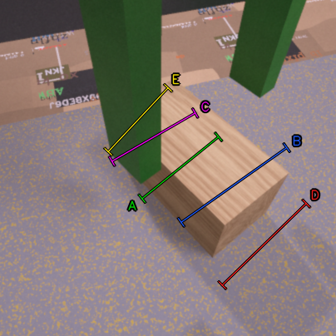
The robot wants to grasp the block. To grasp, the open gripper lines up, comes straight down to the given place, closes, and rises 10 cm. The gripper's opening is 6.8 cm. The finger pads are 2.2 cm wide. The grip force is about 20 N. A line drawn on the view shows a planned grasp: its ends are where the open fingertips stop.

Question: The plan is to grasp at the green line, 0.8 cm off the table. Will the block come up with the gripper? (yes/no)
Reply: yes
